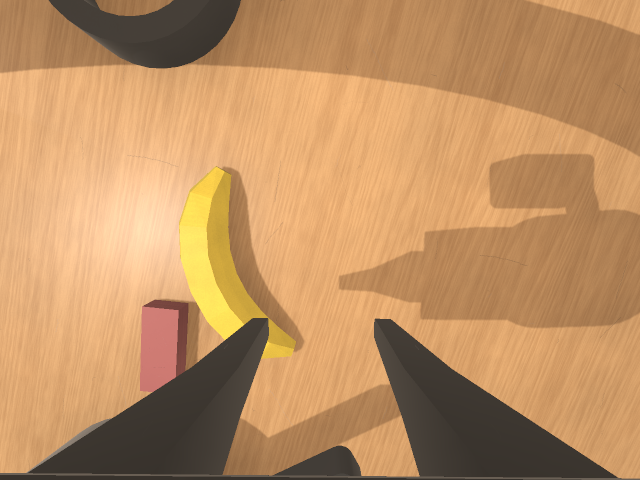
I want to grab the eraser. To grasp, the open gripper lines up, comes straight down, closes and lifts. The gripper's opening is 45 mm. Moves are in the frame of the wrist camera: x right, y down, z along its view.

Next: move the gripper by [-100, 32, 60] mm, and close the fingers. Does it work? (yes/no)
yes
